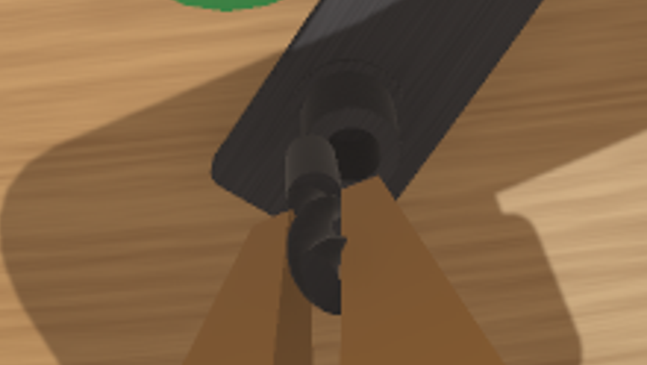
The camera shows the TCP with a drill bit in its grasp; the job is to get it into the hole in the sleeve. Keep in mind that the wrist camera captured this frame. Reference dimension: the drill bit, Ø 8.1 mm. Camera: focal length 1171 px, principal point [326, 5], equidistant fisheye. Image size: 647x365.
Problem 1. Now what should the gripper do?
Swing the drill bit's tail end 13° farther from the camera, pivoting on its leading end. Move the drill bit 7.0 mm right and 5.3 mm farther from the camera. Then guide it straight in.
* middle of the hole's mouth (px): [351, 154]
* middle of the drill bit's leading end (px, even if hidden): [310, 157]
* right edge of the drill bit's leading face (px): [330, 156]
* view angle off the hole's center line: 25°
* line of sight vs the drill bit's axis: 12°
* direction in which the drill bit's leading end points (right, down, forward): [-0.03, -0.07, 1.00]
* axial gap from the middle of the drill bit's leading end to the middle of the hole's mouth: 11.7 mm
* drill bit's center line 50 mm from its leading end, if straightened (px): [311, 325]
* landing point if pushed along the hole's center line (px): [310, 129]
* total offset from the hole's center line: 8.8 mm
